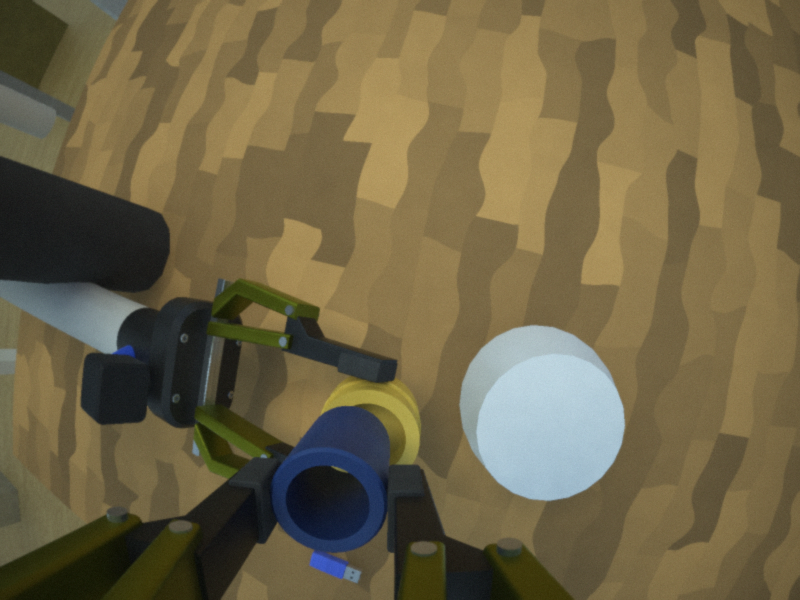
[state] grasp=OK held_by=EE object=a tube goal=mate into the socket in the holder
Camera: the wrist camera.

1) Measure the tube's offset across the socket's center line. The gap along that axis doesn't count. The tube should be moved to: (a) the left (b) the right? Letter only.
b
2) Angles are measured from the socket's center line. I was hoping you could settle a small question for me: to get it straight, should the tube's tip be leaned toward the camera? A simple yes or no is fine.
Yes
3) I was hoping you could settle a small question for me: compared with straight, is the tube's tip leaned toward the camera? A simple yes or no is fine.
No
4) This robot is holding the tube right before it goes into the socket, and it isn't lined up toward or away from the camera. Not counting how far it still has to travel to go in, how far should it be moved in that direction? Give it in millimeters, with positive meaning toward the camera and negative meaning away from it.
-1.4 mm
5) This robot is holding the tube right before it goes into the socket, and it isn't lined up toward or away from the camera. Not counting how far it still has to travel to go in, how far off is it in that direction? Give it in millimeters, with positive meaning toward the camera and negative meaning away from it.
+1.4 mm
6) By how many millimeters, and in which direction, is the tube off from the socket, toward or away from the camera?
1.4 mm toward the camera
